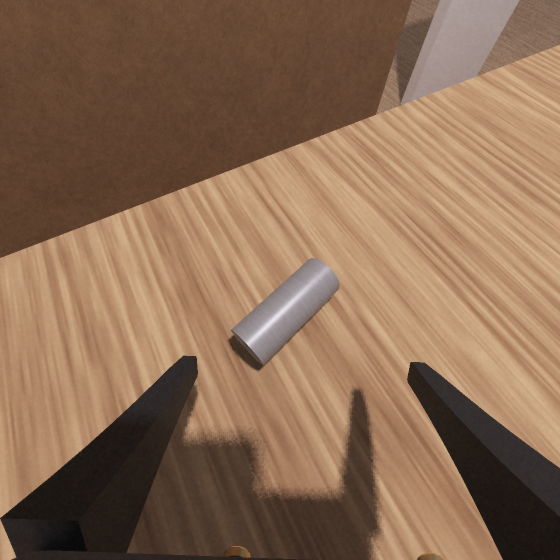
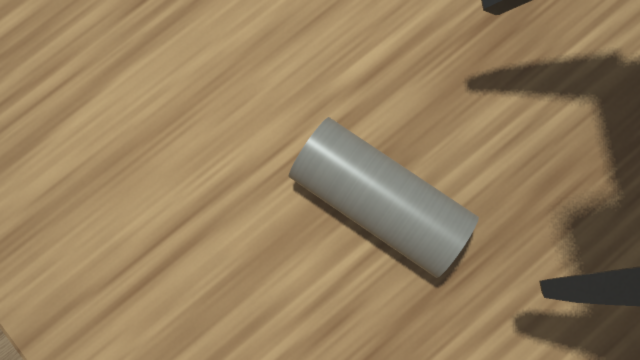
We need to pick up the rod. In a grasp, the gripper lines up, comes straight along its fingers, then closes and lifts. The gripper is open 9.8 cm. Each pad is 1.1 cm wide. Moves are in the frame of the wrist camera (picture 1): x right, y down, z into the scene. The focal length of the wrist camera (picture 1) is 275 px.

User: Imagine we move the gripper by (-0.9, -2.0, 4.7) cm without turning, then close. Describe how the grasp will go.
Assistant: It slips out of the fingers as they lift.

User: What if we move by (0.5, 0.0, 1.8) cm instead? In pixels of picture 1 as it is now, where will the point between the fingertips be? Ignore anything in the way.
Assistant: (308, 356)

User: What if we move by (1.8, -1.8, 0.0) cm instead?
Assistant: (340, 329)
